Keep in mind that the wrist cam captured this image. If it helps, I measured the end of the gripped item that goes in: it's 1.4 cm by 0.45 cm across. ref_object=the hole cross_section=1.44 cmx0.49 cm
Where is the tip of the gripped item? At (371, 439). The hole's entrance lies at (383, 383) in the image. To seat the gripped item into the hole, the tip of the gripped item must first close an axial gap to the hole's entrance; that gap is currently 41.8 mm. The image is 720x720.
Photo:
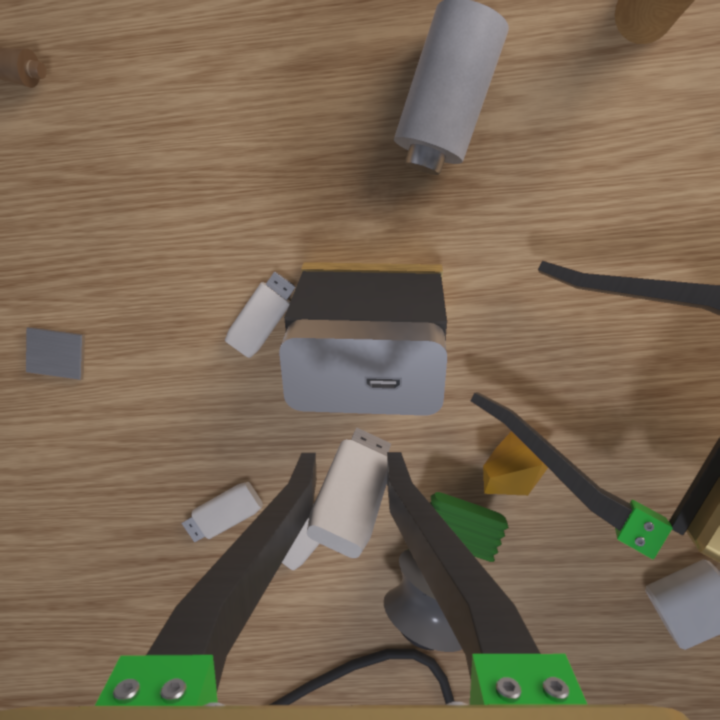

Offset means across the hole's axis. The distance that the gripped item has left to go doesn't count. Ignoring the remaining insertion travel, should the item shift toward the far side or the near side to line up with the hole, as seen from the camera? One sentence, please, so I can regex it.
It should shift toward the far side.
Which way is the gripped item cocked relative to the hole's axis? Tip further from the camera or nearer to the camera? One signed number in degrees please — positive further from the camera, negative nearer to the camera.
-1
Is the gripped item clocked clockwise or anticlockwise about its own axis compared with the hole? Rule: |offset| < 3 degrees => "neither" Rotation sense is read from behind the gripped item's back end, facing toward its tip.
Clockwise
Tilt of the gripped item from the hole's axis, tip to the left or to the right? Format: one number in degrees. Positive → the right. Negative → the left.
11
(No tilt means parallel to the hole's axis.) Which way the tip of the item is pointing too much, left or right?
It points too much to the right.
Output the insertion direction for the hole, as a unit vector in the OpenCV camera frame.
[0.07, -0.53, 0.84]
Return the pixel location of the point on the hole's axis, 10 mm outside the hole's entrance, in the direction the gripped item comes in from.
(382, 397)
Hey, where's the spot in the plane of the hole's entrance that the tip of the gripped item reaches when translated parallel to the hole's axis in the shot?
(377, 375)
